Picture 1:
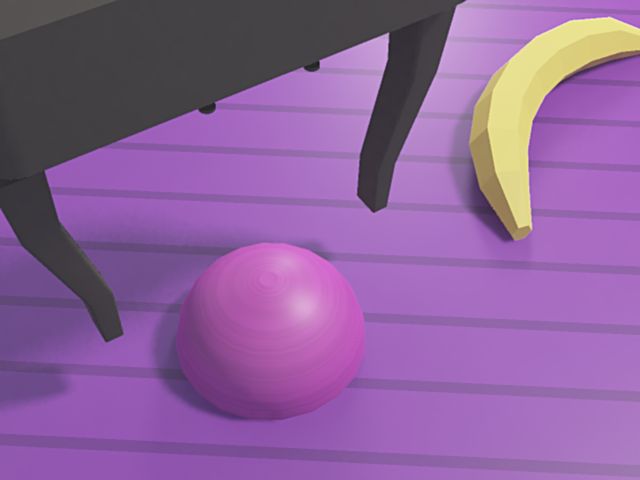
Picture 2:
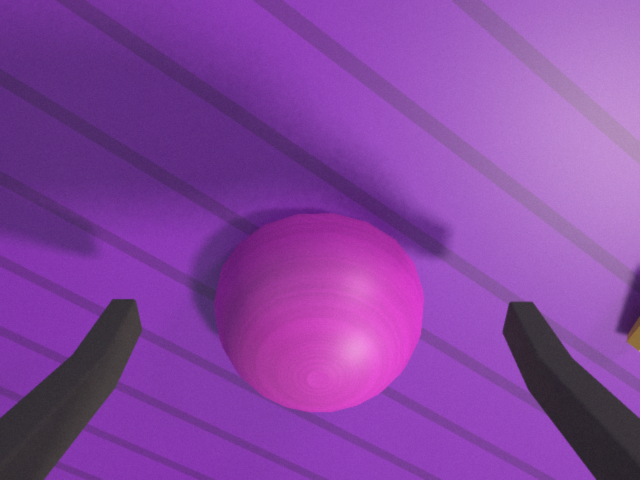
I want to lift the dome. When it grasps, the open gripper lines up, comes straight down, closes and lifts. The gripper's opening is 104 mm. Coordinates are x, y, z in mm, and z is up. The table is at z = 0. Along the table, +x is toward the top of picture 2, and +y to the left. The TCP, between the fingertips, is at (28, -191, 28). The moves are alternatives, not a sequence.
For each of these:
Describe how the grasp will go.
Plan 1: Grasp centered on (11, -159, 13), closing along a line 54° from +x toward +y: A finger hits the dome on the way in.
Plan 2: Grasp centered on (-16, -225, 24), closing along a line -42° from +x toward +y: The fingers miss it, and close on air.
